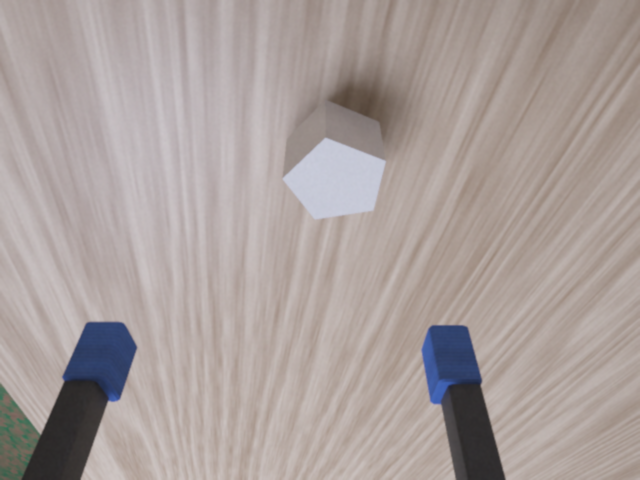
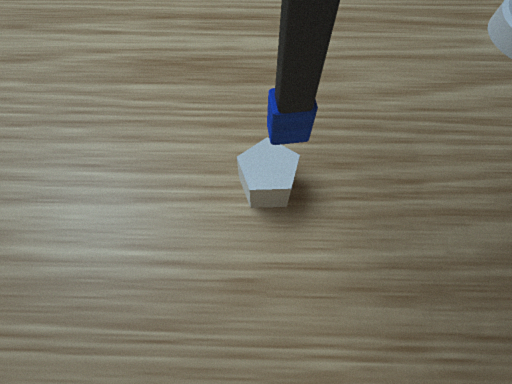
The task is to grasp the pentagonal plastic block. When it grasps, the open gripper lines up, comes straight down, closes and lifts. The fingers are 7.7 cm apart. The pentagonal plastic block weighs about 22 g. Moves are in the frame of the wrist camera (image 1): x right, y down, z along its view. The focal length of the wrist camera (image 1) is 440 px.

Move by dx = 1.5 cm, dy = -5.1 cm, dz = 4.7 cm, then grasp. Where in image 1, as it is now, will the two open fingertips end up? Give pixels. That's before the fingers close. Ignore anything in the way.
(226, 171) and (434, 173)

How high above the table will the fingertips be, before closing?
2.2 cm

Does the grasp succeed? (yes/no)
yes

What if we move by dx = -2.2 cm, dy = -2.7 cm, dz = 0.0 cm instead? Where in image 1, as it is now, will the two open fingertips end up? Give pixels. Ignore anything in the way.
(49, 232) and (342, 235)

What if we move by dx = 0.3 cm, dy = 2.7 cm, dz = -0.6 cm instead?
(133, 449) and (441, 452)
